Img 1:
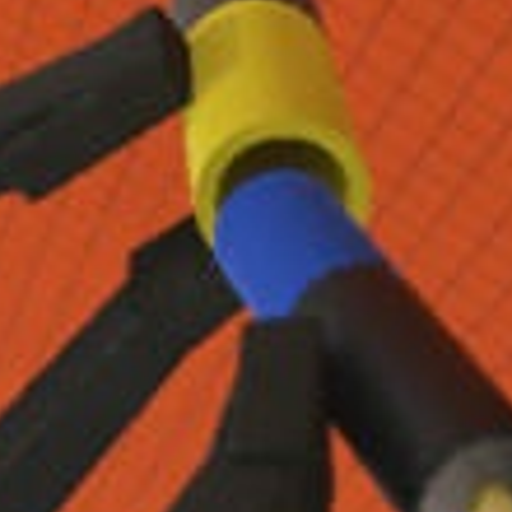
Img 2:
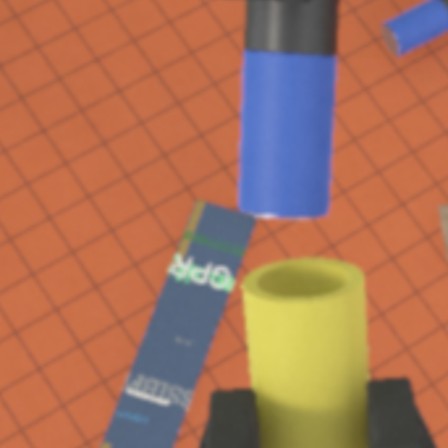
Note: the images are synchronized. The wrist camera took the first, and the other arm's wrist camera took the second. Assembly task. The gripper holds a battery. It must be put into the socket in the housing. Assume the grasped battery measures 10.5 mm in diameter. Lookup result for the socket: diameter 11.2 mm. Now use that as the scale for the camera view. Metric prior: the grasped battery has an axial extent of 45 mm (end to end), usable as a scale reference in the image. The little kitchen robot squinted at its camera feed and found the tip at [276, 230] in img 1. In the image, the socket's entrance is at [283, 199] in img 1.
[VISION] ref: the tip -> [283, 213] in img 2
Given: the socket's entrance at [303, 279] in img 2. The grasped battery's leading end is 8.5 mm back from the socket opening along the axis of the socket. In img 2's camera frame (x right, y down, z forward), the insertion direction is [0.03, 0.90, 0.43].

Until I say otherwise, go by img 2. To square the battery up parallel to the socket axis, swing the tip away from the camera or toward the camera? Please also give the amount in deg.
away, 11°
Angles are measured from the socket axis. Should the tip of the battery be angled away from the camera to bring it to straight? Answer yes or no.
yes
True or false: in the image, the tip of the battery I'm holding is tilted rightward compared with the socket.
False
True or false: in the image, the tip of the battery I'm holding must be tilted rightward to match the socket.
True
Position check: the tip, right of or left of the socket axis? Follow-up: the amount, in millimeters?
left, 2 mm
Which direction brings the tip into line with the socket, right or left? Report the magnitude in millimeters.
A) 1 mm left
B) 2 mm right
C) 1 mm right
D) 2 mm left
B
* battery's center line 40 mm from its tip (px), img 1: [467, 474]
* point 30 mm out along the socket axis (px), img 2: [285, 23]
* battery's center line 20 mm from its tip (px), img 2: [291, 35]
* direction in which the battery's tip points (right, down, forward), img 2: [-0.07, 0.97, 0.24]
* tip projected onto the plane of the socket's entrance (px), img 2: [288, 281]
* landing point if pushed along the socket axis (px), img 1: [267, 185]
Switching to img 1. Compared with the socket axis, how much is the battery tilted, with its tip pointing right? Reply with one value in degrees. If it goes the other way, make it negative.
-13
